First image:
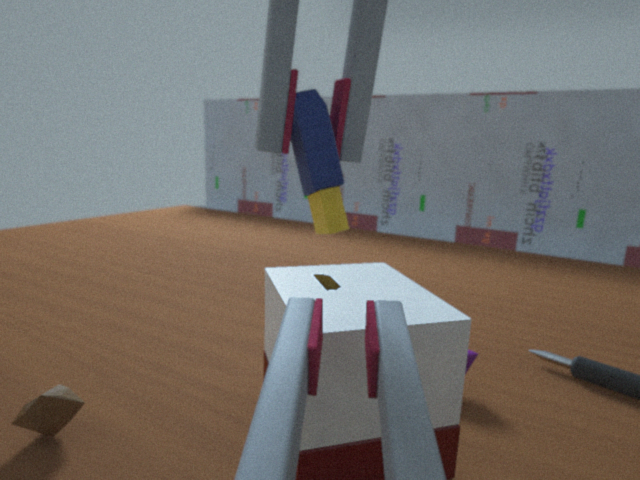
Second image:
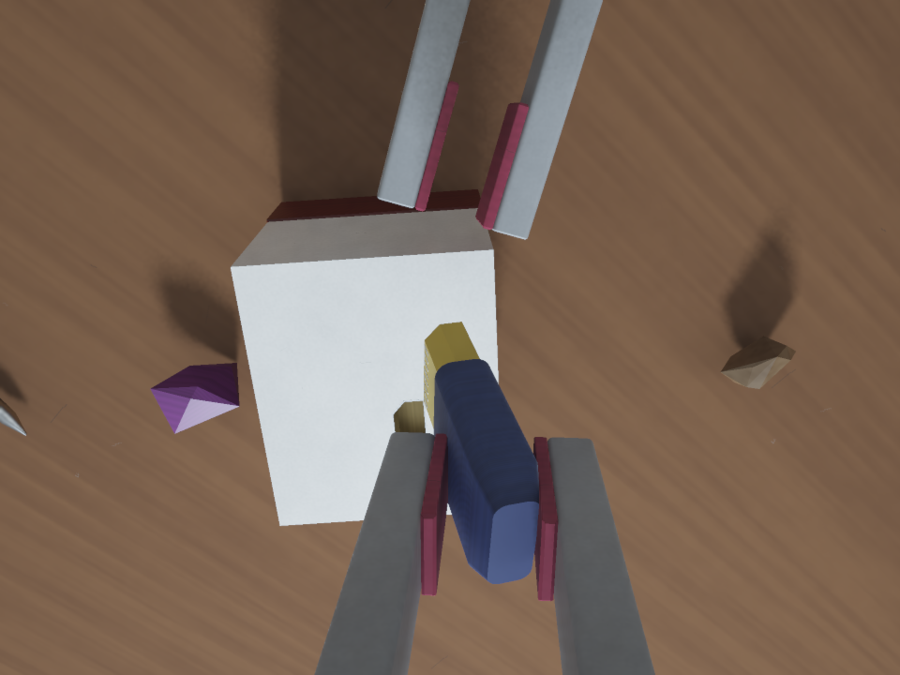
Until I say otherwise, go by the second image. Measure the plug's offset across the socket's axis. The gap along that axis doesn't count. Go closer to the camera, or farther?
Farther.
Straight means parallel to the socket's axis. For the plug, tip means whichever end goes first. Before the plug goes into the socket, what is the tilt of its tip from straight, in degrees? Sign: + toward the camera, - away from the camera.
+11°
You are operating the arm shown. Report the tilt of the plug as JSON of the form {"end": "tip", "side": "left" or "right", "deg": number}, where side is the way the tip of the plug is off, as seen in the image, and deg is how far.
{"end": "tip", "side": "left", "deg": 13}
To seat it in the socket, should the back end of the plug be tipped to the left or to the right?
left
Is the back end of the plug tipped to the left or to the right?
right
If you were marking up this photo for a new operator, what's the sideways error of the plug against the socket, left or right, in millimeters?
Right, 6.9 mm
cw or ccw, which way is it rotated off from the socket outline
cw
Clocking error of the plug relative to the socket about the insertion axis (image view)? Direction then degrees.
CW 4 deg
